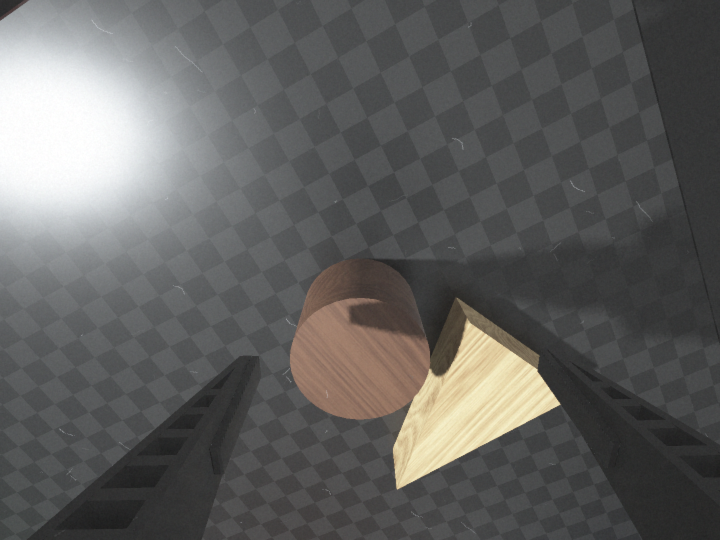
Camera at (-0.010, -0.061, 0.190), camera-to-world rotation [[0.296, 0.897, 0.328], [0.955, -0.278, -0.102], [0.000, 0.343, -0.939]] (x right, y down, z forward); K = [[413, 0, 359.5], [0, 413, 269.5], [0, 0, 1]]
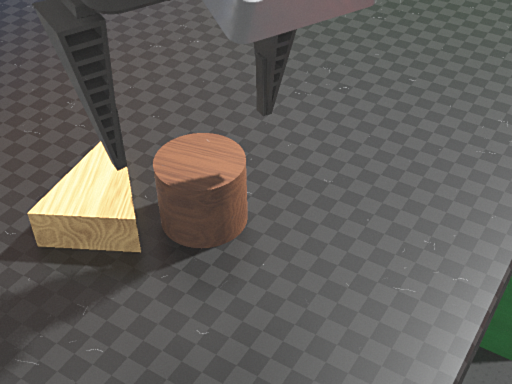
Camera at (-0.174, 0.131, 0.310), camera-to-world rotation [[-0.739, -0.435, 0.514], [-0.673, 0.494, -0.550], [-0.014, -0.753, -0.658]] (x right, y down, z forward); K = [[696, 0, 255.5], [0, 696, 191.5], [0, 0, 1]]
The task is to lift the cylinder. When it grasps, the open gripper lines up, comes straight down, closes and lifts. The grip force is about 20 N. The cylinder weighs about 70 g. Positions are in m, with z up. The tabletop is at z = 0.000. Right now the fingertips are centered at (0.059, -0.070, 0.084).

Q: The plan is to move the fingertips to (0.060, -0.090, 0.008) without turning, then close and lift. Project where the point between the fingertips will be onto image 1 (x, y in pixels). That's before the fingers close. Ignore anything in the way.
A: (344, 287)

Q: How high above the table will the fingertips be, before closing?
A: 0.008 m

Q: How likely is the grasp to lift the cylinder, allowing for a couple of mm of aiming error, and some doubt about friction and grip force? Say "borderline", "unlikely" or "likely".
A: likely

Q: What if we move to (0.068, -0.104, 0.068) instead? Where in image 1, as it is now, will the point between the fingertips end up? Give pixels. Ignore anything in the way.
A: (308, 385)

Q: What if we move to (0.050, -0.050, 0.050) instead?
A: (439, 278)
